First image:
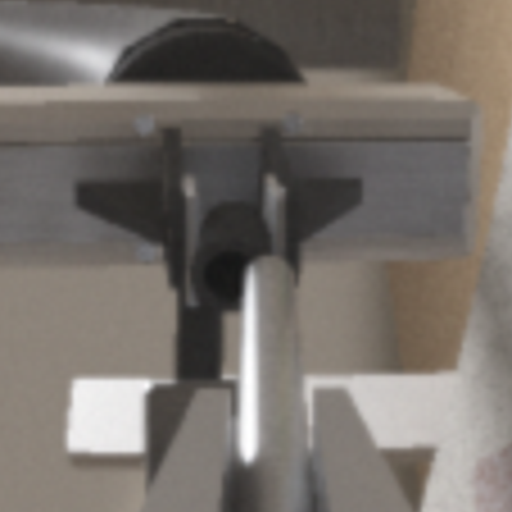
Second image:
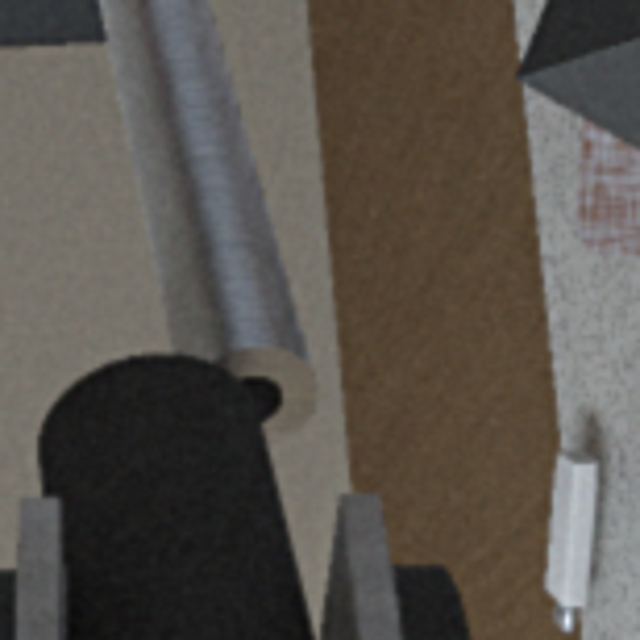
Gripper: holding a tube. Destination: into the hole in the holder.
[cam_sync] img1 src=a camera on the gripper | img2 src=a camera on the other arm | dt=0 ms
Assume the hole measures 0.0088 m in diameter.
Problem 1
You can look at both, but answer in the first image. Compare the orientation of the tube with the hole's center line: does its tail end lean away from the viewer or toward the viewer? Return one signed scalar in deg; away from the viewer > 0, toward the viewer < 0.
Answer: 0
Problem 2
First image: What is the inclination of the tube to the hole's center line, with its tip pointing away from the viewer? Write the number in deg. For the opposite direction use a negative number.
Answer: 0
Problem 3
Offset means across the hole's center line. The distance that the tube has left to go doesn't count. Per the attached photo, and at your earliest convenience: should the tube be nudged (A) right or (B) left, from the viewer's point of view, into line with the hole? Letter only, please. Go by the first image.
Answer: B
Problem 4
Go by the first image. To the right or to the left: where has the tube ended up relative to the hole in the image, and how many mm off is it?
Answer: To the right, 7 mm
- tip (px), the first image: (269, 279)
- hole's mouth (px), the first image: (229, 275)
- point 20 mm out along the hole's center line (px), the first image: (225, 315)
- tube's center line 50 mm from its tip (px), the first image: (272, 405)
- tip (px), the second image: (251, 401)
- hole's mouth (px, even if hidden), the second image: (149, 440)
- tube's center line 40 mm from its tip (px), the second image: (164, 44)
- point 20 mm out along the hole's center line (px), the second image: (111, 234)
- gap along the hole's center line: 0.003 m
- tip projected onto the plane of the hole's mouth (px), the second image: (259, 435)
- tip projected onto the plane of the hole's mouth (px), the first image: (269, 274)
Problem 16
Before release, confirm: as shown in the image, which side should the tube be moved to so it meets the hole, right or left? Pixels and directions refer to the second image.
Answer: Left
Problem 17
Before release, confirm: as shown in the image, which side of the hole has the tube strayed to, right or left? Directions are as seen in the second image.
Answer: Right
